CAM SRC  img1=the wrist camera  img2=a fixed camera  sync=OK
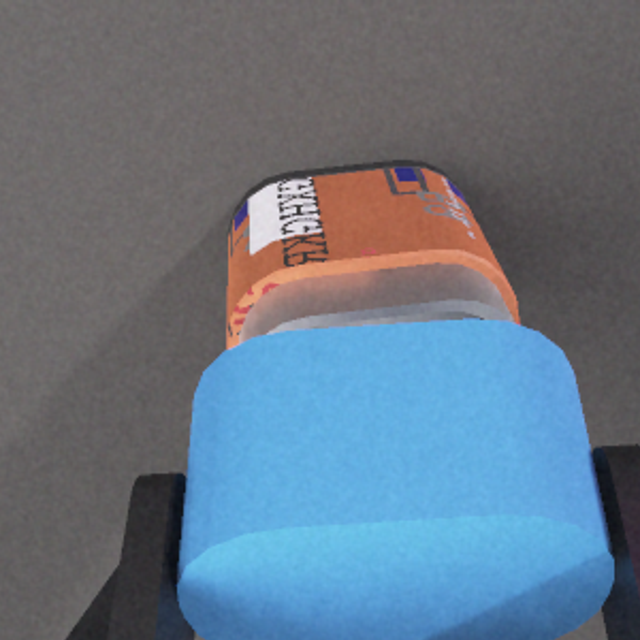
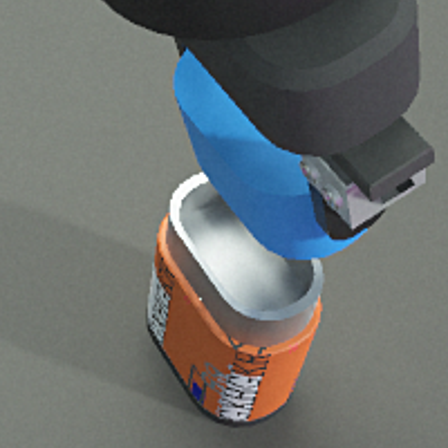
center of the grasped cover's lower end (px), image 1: (385, 413)
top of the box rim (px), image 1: (385, 387)
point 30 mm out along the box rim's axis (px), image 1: (409, 490)
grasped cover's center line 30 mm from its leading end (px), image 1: (395, 587)
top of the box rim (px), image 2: (245, 241)
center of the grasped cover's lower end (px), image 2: (284, 171)
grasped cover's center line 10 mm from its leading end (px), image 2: (279, 151)
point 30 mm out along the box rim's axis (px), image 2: (261, 178)
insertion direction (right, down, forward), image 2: [-0.01, 0.59, 0.81]
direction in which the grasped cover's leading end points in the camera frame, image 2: [0.27, 0.53, 0.81]
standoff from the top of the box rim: 24 mm
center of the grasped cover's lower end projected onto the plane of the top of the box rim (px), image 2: (270, 221)
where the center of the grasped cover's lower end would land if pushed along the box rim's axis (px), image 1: (367, 337)

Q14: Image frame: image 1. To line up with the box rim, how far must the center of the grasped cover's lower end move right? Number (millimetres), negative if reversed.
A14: 1

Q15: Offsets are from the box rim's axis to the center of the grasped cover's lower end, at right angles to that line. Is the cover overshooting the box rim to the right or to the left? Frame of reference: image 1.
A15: left

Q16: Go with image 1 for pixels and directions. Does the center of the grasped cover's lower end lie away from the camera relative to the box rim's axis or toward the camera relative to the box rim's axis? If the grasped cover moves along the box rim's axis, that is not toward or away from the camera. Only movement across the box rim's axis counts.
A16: toward

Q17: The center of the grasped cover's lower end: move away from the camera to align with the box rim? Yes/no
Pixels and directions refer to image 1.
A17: yes

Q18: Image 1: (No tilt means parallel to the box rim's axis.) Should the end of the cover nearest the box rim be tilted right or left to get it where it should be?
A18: left

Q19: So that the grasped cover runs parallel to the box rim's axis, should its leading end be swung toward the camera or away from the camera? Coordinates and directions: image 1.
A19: away
